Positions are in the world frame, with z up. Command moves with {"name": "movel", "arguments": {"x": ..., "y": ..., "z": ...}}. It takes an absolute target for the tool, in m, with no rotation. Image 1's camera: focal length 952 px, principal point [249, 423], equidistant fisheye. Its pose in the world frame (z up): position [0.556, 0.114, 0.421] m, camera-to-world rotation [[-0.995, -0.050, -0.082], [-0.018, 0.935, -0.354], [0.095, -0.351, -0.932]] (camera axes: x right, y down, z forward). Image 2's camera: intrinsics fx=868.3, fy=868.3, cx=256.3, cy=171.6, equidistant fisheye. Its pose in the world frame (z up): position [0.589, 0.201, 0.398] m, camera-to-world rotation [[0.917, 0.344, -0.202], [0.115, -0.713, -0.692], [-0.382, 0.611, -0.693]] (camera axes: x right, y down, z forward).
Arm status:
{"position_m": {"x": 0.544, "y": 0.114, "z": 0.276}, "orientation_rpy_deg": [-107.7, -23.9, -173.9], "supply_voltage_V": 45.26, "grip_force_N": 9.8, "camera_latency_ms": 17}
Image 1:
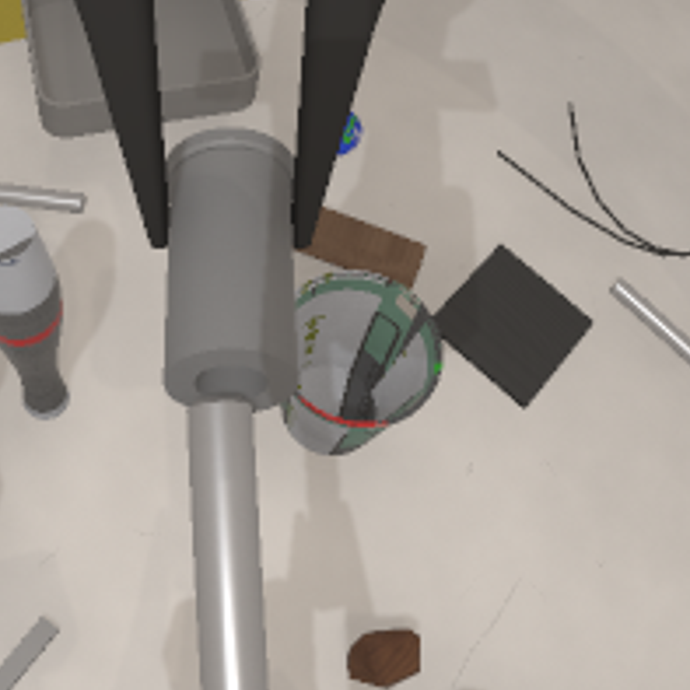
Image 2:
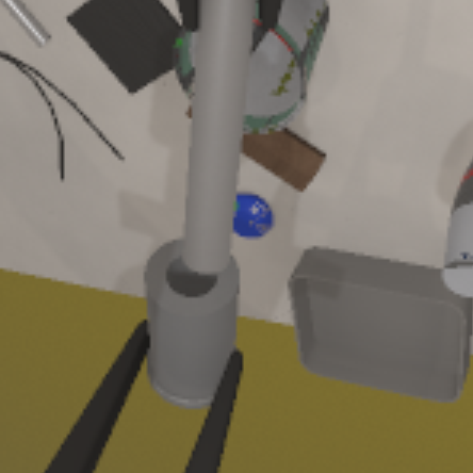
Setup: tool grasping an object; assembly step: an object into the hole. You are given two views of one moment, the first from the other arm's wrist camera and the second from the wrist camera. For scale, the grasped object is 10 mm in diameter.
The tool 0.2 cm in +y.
{"name": "movel", "arguments": {"x": 0.544, "y": 0.116, "z": 0.276}}
